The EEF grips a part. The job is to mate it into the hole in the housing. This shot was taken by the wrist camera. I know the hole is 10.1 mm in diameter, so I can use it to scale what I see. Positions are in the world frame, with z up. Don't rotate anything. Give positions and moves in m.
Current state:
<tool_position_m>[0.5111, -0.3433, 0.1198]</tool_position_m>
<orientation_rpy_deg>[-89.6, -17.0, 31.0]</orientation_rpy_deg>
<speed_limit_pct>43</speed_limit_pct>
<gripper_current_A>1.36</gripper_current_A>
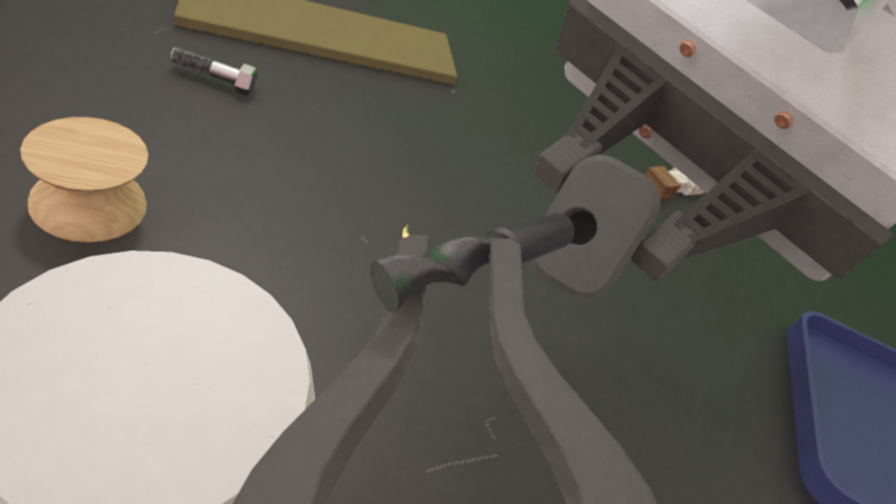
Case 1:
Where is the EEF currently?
[0.5111, -0.3433, 0.1198]
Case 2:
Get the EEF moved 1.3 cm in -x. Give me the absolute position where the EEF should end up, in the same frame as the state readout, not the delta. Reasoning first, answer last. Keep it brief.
Now at [0.5111, -0.3433, 0.1198]
Move by [-0.0130, 0.0000, 0.0000]
x: 0.5111 - 0.0130 = 0.4981
y: -0.3433 + 0.0000 = -0.3433
z: 0.1198 + 0.0000 = 0.1198
Final answer: [0.4981, -0.3433, 0.1198]
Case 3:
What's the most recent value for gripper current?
1.36 A
